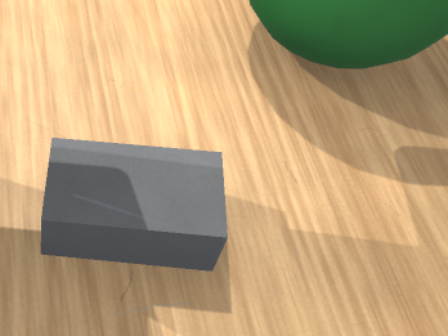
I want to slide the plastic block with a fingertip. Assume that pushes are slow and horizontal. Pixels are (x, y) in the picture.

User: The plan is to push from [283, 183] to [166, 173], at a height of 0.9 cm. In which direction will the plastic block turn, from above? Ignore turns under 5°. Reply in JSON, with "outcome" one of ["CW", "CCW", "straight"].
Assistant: {"outcome": "CCW"}

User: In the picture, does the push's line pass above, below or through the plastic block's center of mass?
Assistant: Above it

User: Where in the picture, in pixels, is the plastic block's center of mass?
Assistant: [131, 203]

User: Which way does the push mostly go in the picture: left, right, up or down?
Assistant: left
